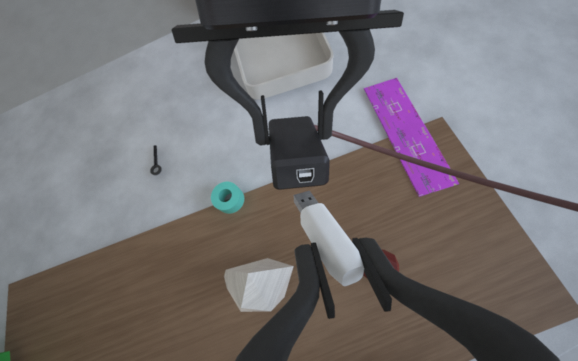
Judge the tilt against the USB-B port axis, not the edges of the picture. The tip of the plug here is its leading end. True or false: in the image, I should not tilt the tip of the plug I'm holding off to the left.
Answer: True
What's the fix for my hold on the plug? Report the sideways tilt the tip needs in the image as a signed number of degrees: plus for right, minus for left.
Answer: 14.8°
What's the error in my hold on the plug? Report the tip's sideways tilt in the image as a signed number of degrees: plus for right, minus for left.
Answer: -14.8°
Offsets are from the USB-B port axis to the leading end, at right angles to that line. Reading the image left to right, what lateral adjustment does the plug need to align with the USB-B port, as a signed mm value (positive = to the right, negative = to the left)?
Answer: +4.4 mm
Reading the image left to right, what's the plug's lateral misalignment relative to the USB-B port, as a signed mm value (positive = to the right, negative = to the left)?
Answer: -4.4 mm
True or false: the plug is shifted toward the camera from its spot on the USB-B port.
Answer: False
